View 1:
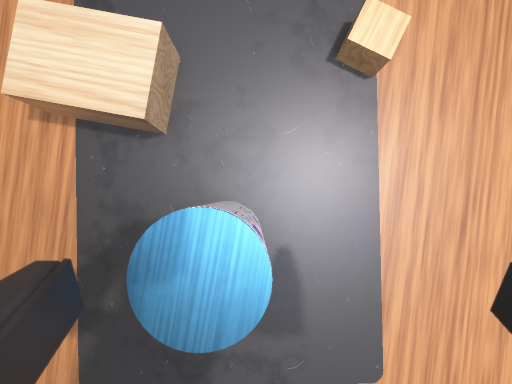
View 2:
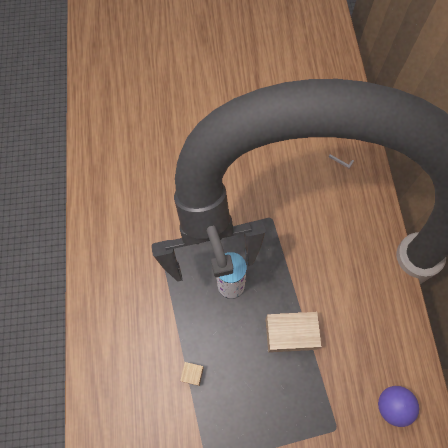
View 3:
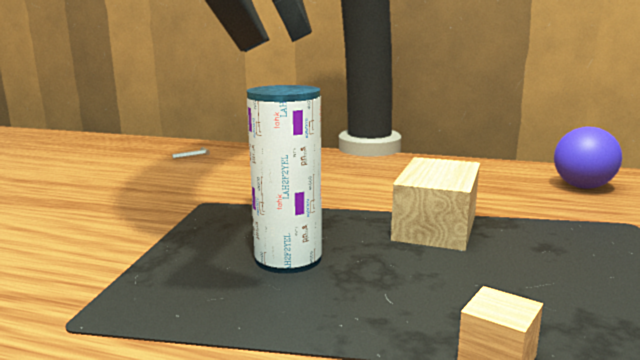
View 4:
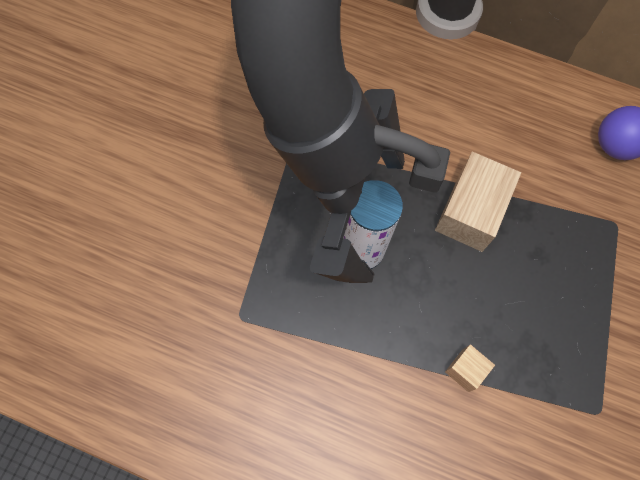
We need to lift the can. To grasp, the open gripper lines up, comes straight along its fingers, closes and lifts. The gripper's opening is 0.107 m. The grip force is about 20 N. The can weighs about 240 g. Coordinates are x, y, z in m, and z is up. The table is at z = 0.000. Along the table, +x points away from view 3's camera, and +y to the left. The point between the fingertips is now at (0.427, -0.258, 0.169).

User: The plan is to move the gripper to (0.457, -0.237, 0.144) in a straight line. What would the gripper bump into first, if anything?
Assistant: Nothing
